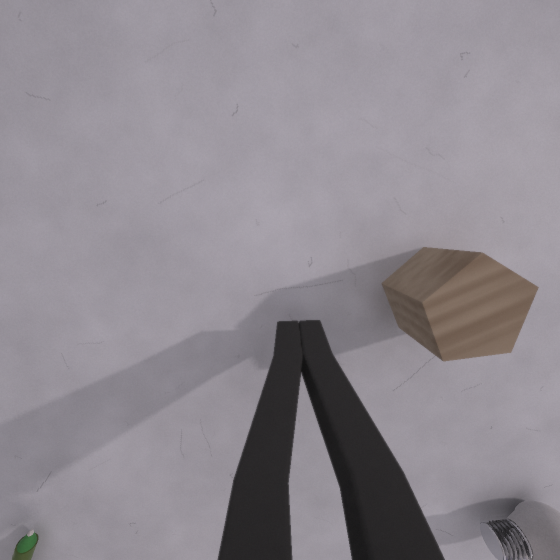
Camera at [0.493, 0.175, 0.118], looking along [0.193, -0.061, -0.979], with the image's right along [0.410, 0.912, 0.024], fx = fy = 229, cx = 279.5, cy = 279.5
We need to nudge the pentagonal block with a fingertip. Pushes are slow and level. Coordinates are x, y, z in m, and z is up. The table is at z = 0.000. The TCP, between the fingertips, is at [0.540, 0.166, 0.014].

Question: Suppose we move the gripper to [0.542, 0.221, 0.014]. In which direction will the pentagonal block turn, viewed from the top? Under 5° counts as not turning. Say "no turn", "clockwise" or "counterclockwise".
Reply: clockwise
